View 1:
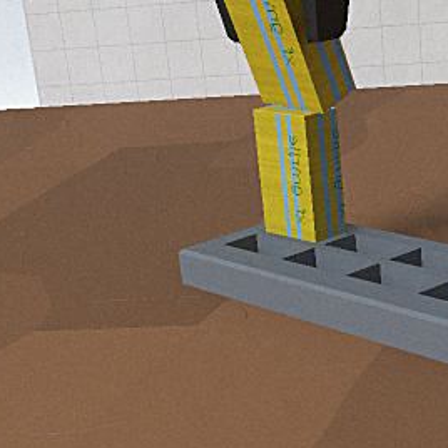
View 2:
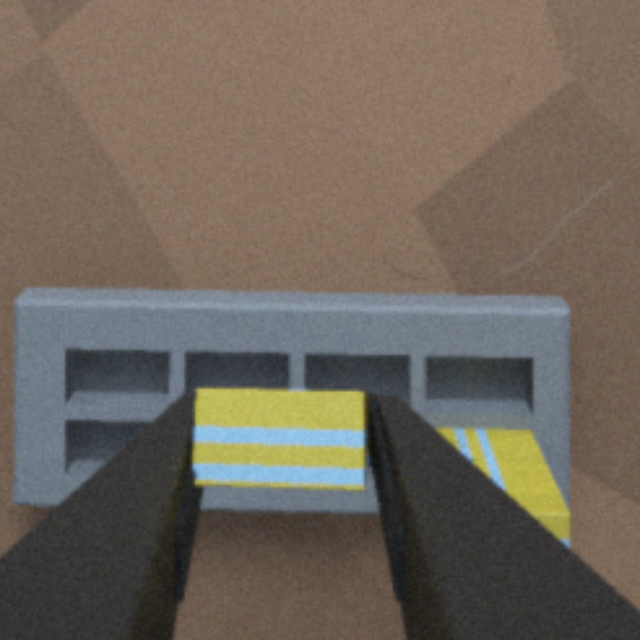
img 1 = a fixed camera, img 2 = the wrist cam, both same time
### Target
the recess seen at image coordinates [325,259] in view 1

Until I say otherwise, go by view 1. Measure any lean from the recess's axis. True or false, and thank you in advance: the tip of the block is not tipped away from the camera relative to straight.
False
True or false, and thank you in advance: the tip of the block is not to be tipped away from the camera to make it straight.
True
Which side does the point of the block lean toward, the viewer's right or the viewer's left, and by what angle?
The viewer's right, 13°
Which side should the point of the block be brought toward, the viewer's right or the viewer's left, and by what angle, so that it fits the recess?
The viewer's left, 13°
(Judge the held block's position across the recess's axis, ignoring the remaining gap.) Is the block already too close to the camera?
Yes
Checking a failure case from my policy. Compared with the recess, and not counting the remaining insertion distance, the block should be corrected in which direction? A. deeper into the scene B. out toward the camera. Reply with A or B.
A
